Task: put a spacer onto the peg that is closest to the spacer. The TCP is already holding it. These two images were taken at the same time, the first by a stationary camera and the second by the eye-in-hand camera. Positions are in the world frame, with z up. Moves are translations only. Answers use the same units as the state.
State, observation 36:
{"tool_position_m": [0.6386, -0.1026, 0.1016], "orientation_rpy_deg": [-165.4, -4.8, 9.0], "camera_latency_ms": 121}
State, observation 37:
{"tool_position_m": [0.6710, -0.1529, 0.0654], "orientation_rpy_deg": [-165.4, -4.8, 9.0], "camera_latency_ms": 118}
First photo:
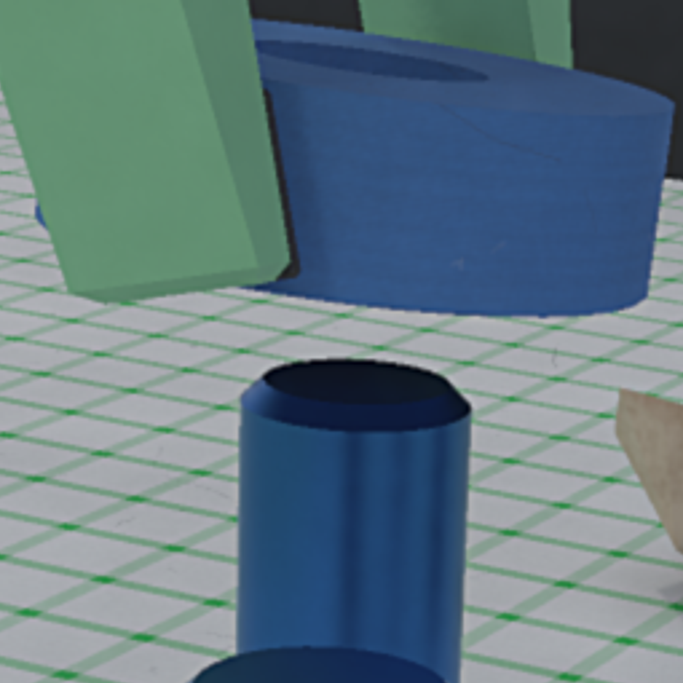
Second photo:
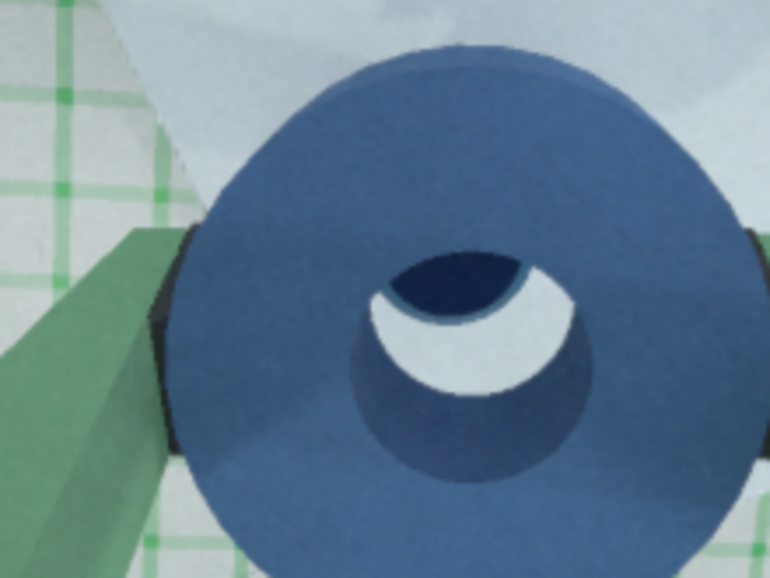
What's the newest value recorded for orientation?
[-165.4, -4.8, 9.0]
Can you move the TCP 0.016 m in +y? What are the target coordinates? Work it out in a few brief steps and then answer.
Now at [0.6710, -0.1529, 0.0654]
Move by [0.0000, 0.0160, 0.0000]
x: 0.6710 + 0.0000 = 0.6710
y: -0.1529 + 0.0160 = -0.1369
z: 0.0654 + 0.0000 = 0.0654
So: [0.6710, -0.1369, 0.0654]
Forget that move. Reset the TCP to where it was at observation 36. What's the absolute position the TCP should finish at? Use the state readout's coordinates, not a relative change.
[0.6386, -0.1026, 0.1016]
